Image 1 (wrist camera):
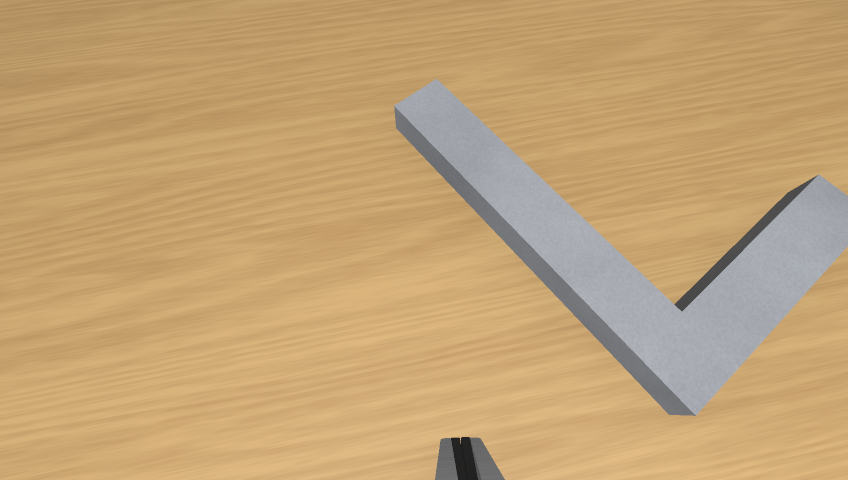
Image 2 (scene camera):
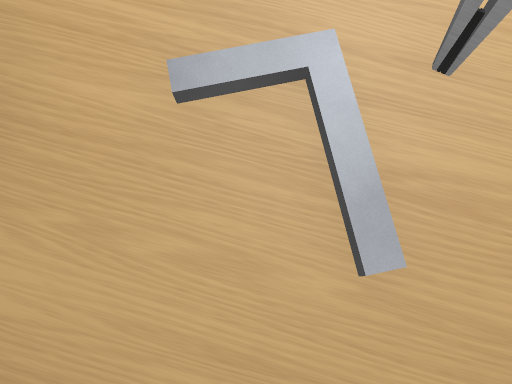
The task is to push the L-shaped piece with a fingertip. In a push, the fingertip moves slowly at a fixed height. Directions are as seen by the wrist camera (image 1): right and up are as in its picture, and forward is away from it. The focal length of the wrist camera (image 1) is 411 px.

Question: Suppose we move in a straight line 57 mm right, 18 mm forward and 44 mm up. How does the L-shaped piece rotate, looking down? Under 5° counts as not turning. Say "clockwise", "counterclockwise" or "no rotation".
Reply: counterclockwise

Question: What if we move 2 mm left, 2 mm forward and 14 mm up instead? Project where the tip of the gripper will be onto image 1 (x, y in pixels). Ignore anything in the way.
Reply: [452, 385]

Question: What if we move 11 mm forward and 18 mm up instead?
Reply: [456, 362]
